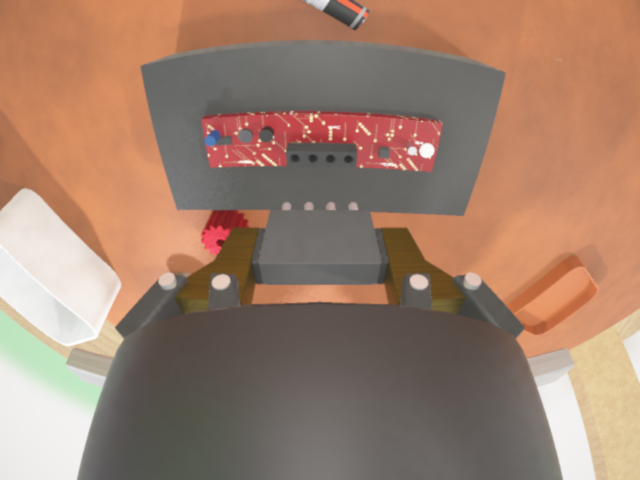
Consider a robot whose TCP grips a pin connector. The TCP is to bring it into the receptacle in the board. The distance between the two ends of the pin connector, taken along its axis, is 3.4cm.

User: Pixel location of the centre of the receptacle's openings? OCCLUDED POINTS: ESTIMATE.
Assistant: (321, 159)
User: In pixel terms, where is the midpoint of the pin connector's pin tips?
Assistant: (319, 205)
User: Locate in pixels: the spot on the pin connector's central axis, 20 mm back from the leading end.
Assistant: (319, 241)
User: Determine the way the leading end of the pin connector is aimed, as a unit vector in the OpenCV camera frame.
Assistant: [0.00, -0.64, 0.77]
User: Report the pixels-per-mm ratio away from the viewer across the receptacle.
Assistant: 2.0
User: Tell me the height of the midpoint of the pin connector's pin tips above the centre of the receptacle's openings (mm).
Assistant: 32.0 mm
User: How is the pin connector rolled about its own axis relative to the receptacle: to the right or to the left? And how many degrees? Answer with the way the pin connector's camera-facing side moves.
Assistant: Left, 0.8°
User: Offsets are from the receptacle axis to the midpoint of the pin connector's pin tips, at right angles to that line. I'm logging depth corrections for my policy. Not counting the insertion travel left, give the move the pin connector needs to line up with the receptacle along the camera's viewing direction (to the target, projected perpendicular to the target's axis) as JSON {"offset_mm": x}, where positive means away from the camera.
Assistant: {"offset_mm": -2.8}
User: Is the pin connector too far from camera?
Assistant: Yes
